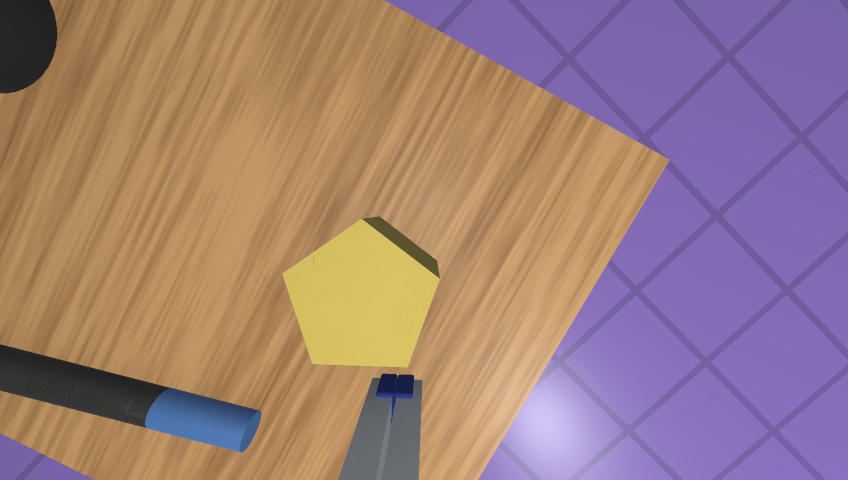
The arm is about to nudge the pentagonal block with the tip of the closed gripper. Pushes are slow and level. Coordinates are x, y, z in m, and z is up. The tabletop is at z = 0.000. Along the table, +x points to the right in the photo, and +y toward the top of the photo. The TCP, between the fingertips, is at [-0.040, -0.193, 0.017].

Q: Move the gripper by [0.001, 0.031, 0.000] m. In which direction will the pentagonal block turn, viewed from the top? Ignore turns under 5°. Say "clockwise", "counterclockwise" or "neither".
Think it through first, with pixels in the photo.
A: The push goes from [397, 398] to [398, 323].
In the photo, it goes mostly up.
The center of mass is at [370, 287].
The push's line passes right of the center of mass.
Pushing up, right of the center of mass, turns it counterclockwise.
Answer: counterclockwise

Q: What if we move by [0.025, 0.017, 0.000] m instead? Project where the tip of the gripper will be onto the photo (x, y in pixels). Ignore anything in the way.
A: [459, 357]

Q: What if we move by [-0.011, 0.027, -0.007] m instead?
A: [372, 325]
